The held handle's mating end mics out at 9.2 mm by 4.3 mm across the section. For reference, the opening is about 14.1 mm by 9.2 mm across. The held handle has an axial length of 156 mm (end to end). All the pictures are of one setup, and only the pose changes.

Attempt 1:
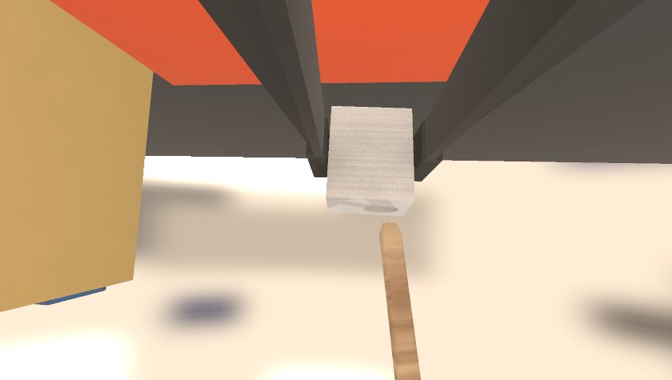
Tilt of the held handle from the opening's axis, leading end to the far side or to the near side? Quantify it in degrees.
1° to the far side
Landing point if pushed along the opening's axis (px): (389, 209)
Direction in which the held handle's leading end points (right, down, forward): [-0.06, -0.94, 0.35]
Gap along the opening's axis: 6 mm

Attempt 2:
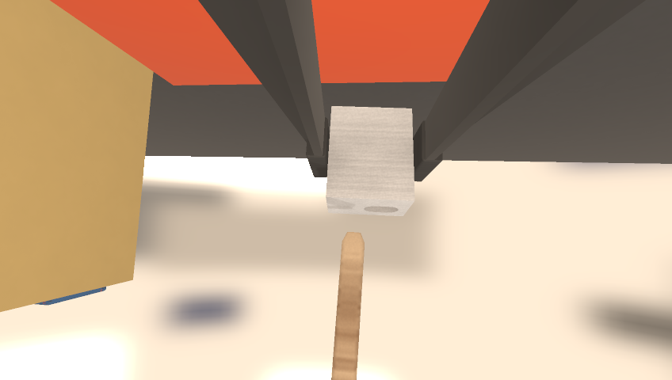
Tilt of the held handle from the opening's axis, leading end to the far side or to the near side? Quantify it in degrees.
5° to the near side
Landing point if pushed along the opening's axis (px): (354, 208)
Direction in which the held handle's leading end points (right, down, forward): [0.08, -0.97, 0.24]
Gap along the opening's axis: 10 mm

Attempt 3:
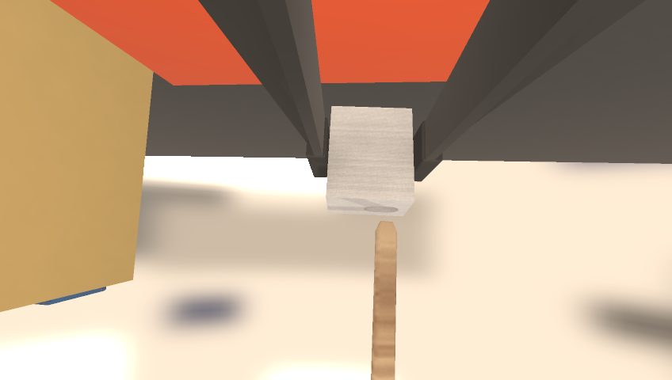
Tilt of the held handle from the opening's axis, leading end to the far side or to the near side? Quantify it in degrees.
4° to the near side
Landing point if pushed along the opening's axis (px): (386, 210)
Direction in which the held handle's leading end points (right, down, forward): [0.06, -0.97, 0.24]
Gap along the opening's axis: 5 mm

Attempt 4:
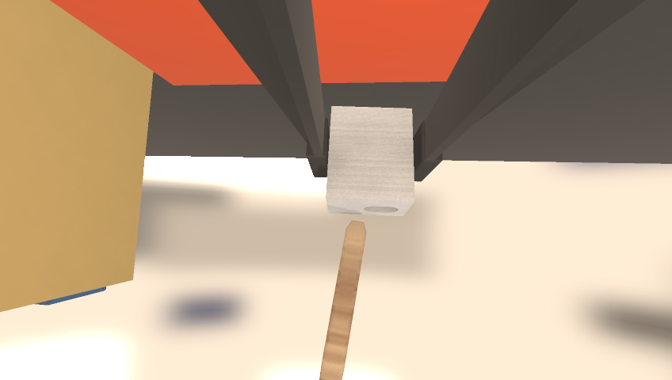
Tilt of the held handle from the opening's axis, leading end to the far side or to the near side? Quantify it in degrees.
2° to the near side
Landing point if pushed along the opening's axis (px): (358, 214)
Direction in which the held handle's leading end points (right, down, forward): [0.19, -0.94, 0.27]
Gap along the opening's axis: 3 mm

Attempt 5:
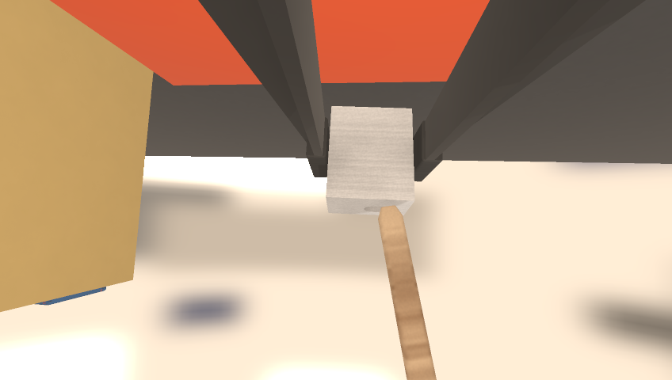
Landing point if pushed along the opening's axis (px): (388, 199)
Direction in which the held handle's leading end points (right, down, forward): [-0.13, -0.94, 0.31]
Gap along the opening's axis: 3 mm

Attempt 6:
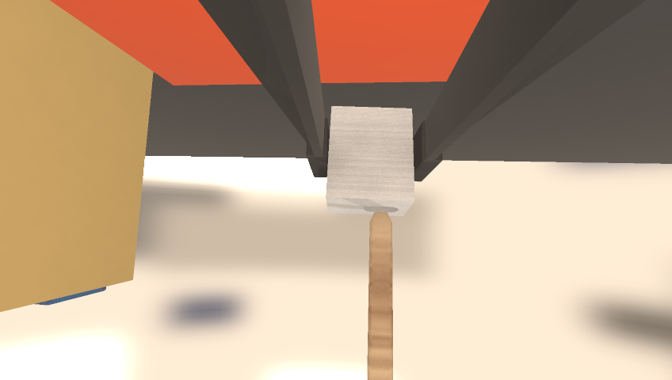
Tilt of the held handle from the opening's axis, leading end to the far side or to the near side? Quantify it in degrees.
0°
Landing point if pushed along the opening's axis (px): (381, 209)
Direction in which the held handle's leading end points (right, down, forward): [0.05, -0.95, 0.32]
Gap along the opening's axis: 2 mm

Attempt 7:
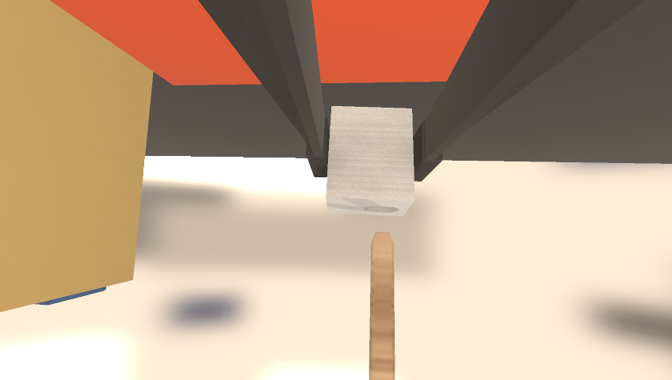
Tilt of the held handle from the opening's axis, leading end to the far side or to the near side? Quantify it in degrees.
3° to the far side
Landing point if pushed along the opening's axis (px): (382, 211)
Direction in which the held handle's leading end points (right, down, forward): [0.06, -0.93, 0.36]
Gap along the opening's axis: 9 mm

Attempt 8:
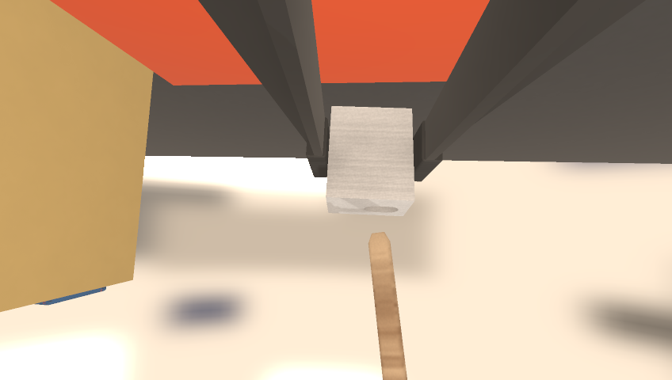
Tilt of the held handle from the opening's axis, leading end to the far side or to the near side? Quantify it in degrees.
5° to the near side
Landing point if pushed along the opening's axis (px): (378, 211)
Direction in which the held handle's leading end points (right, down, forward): [-0.08, -0.97, 0.25]
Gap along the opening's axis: 9 mm
